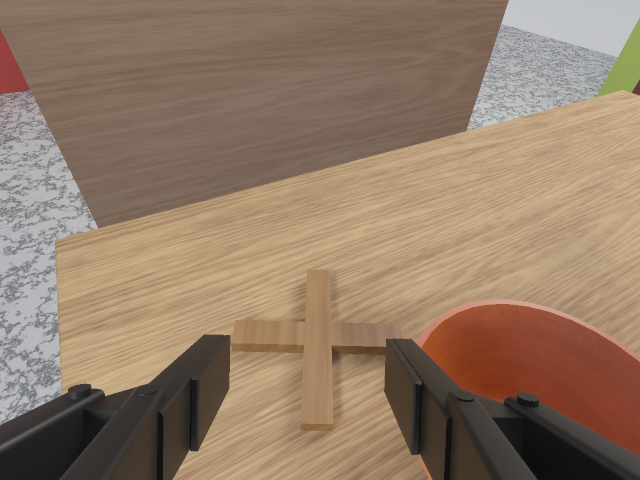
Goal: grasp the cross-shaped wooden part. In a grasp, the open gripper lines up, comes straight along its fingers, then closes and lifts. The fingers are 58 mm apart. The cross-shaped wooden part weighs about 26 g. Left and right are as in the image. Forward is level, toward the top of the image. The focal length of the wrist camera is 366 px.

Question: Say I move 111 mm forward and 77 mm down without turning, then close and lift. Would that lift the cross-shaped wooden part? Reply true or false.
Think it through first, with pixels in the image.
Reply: Open fingertips: (271, 276) and (349, 278)
Their height above the table: 26 mm
Way in: clear.
Between the pads: nothing. They close 10 mm to the side of it.
Answer: false

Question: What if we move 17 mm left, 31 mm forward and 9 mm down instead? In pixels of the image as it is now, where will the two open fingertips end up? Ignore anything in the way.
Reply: (207, 308) and (335, 311)

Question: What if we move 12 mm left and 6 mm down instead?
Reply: (200, 369) and (351, 372)

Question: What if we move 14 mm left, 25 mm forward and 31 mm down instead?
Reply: (219, 345) and (339, 348)

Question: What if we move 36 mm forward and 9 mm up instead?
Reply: (242, 273) and (377, 276)

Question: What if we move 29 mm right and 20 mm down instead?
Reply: (306, 387) and (445, 390)

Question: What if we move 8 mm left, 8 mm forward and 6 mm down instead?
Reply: (215, 351) and (359, 354)

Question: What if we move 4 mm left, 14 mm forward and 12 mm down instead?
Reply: (230, 344) and (366, 347)

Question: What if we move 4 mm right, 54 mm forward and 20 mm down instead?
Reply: (262, 286) and (373, 288)
